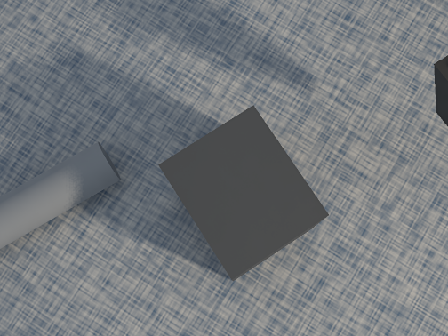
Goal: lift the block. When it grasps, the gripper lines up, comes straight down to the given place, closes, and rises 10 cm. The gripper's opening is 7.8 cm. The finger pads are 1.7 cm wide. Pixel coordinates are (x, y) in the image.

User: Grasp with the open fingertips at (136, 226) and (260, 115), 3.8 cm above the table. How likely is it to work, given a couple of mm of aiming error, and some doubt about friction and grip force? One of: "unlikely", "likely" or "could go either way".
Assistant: likely
